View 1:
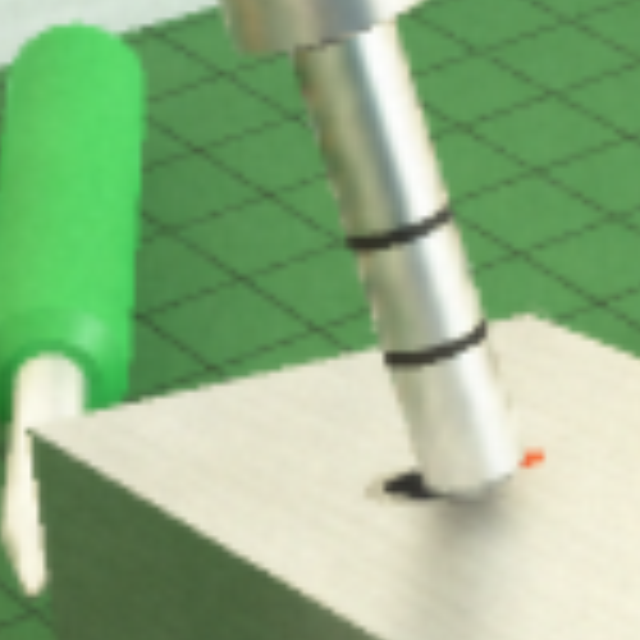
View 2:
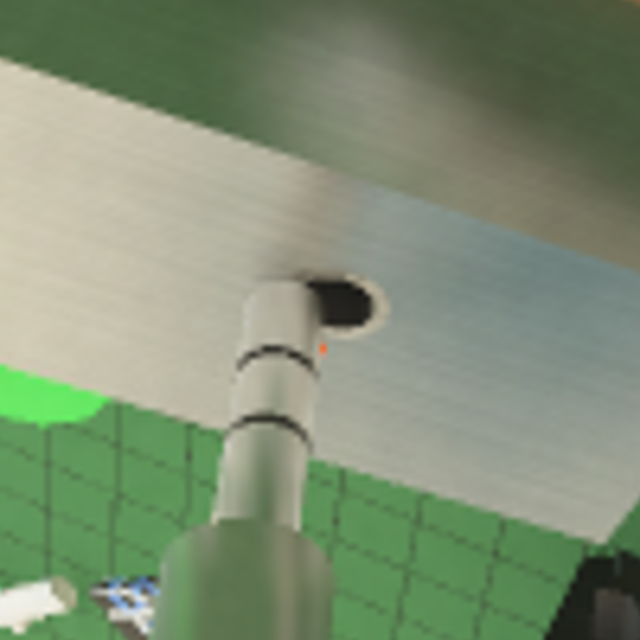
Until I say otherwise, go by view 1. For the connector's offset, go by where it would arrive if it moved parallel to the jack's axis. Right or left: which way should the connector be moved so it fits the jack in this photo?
left

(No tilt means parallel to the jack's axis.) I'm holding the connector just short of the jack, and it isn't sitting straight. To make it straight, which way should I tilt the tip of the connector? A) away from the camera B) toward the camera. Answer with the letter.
B

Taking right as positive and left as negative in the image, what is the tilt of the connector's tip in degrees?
11°

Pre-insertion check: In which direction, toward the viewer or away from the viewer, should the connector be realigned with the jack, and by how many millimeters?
Away from the viewer, 3 mm

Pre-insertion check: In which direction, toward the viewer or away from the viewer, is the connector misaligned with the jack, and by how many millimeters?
Toward the viewer, 3 mm

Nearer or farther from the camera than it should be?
nearer
